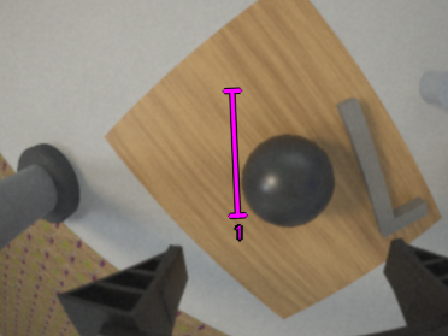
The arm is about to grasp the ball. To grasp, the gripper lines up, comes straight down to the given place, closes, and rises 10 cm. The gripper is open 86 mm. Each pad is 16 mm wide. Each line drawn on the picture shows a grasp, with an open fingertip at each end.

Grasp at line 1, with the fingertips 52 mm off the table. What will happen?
A finger catches its edge, and pushes it aside.
